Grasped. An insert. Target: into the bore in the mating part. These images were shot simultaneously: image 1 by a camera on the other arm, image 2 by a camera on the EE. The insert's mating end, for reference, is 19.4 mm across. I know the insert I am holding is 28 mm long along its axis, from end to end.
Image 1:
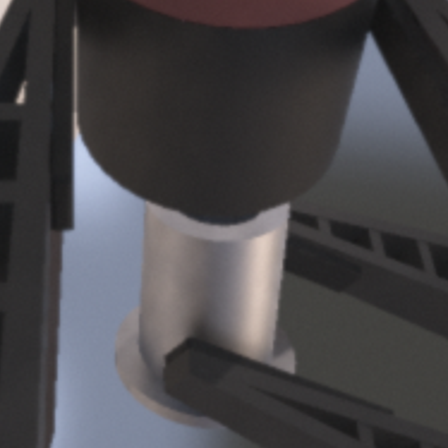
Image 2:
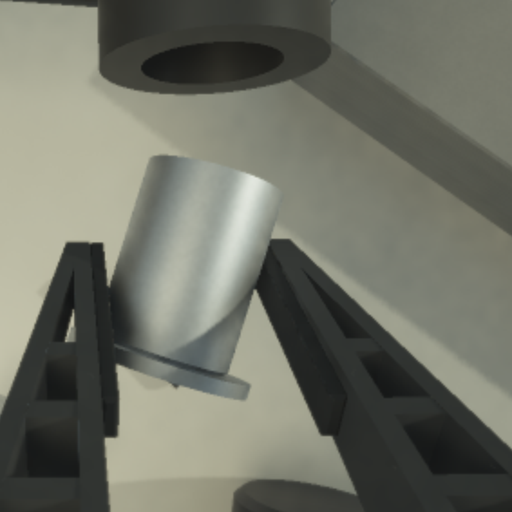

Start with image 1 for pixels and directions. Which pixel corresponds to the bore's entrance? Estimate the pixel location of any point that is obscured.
(206, 110)
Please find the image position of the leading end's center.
(216, 198)
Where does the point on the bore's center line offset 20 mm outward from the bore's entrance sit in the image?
(194, 210)
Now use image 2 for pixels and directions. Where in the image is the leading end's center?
(215, 178)
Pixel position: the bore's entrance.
(211, 65)
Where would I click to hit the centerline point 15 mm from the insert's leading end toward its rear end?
(183, 280)
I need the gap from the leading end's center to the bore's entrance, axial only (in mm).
16.9
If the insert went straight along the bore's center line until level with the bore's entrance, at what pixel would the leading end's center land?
(213, 59)
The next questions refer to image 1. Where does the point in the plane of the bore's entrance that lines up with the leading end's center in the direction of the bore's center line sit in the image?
(228, 112)
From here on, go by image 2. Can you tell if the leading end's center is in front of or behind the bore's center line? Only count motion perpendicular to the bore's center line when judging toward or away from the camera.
In front
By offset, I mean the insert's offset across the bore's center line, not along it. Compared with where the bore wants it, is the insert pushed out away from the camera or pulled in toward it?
Pulled in
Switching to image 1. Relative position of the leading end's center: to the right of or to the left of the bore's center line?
Right
